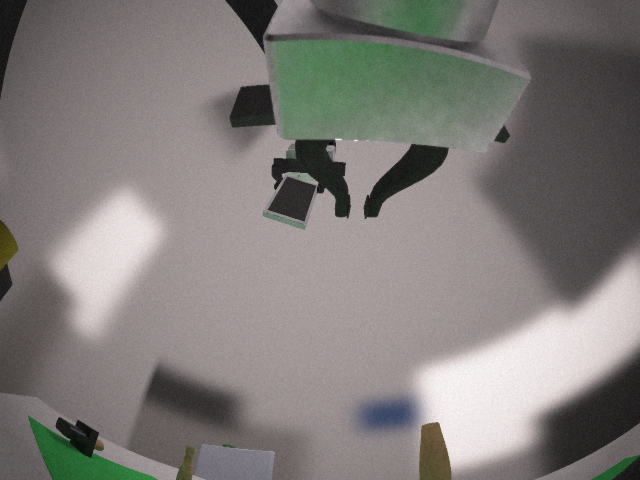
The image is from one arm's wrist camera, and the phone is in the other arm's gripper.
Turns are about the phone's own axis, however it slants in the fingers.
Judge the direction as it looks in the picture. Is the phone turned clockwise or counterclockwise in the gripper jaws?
Clockwise

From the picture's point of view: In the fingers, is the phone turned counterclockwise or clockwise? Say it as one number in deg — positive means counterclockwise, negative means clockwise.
-15

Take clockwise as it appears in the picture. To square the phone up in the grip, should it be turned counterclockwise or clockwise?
Counterclockwise

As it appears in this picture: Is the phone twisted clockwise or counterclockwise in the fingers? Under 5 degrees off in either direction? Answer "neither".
Clockwise
